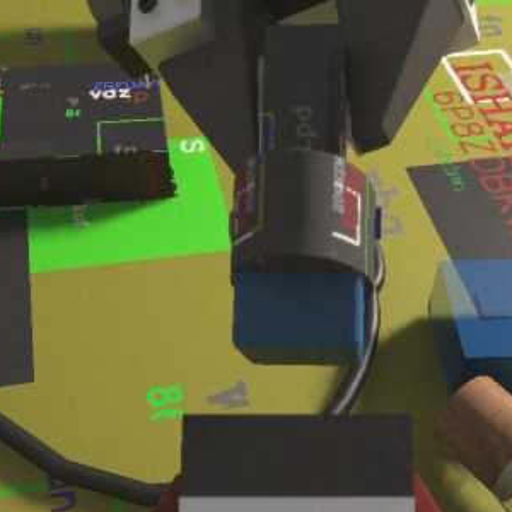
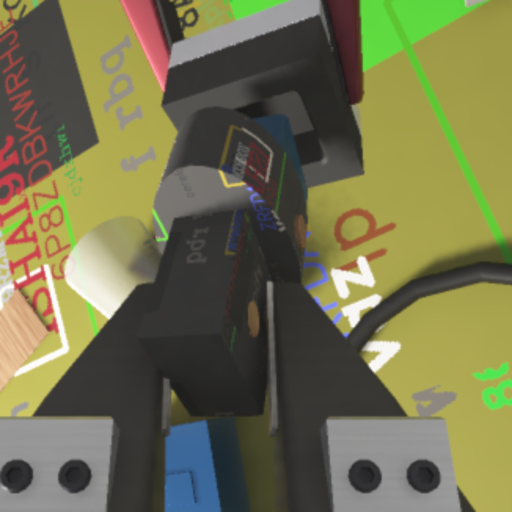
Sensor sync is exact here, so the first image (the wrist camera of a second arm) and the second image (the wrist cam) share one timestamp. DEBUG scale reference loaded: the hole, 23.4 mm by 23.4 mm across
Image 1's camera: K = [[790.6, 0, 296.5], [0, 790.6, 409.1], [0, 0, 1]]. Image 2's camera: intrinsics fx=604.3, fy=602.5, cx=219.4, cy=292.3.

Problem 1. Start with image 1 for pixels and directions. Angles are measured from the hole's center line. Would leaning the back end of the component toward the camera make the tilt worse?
Yes
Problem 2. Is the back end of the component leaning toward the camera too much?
Yes
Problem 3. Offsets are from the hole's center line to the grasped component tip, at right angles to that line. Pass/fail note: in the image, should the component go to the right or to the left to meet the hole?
To the left
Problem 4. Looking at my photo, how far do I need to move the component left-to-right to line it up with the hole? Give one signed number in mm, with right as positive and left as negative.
-0.8 mm
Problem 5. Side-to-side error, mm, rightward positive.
0.8 mm
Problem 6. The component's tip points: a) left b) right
a
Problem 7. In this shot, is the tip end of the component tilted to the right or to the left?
It's tilted to the left.
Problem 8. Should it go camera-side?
No.
